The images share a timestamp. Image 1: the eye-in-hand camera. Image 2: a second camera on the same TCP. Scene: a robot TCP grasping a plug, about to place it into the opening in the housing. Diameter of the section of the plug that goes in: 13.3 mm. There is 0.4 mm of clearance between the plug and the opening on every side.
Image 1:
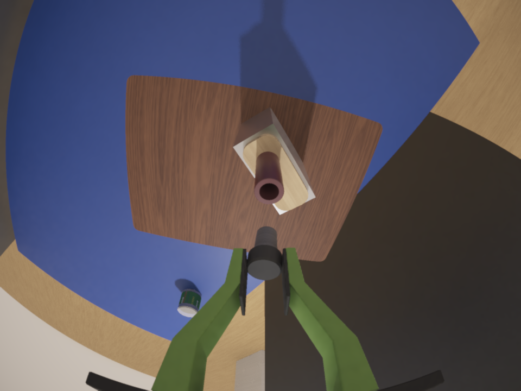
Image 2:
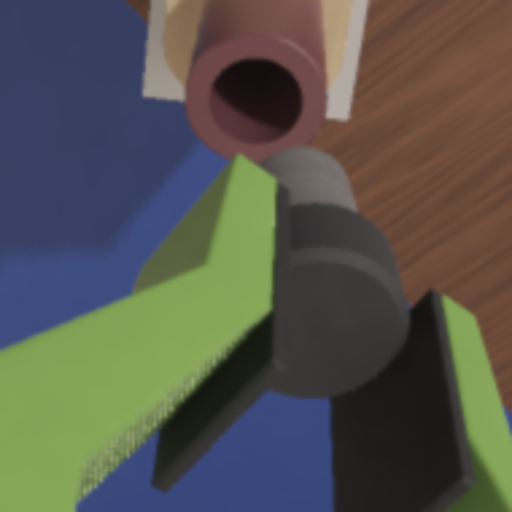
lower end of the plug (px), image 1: (266, 234)
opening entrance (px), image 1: (269, 191)
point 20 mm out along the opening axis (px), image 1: (269, 207)
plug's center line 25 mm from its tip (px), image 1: (264, 265)
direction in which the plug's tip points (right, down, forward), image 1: [0.07, -0.54, 0.84]
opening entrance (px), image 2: (255, 101)
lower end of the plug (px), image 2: (298, 192)
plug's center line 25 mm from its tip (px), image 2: (314, 312)
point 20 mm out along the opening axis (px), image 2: (251, 161)
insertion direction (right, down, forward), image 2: [0.00, -0.51, 0.86]
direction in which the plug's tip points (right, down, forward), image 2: [-0.06, -0.52, 0.85]
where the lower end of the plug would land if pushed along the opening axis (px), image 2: (298, 73)
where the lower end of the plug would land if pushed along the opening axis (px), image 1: (266, 200)

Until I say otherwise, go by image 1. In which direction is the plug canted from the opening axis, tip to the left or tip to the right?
right

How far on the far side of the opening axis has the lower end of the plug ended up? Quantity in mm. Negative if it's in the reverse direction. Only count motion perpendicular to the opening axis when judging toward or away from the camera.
7.4
